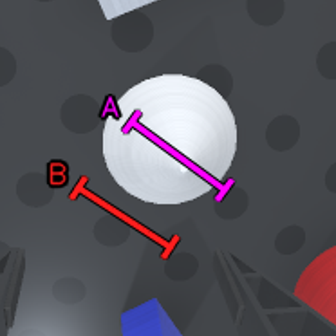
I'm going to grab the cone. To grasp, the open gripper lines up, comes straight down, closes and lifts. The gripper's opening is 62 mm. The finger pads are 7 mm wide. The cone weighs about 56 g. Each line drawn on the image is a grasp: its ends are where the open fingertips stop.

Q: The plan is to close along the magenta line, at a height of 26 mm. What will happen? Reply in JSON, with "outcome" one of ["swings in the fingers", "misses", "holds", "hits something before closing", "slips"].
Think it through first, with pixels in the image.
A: Open fingertips: [131, 121] and [224, 189]
Way in: clear.
The fingers overlap it by 13 mm from their tips.
They meet a corner or a slope.
That's too steep for friction to hold.
Answer: {"outcome": "slips"}
